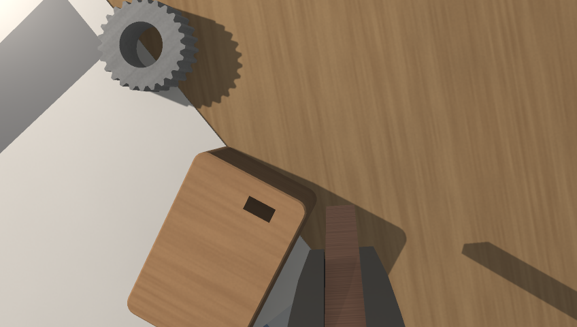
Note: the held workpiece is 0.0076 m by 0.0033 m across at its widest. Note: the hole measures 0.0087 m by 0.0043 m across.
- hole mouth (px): (259, 209)
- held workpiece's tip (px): (340, 211)
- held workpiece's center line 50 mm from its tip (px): (344, 307)
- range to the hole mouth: 18.8 cm
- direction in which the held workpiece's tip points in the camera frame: [0.07, -0.31, 0.95]
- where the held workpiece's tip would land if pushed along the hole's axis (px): (342, 206)
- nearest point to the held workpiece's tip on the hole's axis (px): (253, 213)
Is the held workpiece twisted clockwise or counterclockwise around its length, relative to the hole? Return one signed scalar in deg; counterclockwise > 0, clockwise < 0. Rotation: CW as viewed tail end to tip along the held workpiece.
30
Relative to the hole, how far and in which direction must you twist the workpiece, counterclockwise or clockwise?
Twist it 30° clockwise.
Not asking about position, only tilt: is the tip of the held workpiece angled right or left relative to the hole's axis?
left
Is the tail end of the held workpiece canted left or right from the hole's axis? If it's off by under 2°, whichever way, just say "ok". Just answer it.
right
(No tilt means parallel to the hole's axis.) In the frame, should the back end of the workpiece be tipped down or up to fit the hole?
up
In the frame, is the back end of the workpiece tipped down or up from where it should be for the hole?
down
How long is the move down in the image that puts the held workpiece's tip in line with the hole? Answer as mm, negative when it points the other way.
1.4
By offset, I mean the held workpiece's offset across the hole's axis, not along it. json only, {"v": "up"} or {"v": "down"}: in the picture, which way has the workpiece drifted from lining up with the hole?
{"v": "up"}
